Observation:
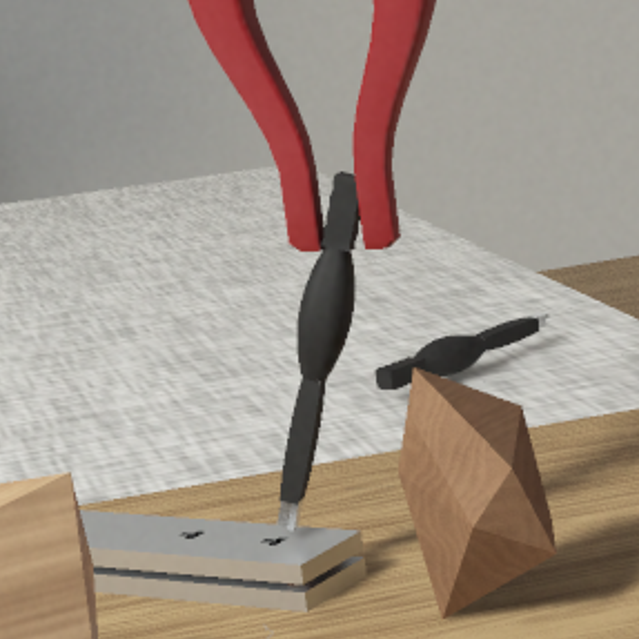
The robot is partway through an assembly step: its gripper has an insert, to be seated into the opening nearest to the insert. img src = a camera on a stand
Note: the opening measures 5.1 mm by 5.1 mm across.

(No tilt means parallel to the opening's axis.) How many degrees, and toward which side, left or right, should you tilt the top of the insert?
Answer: 18 degrees, left
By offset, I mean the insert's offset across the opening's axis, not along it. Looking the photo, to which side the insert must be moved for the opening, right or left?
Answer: Left
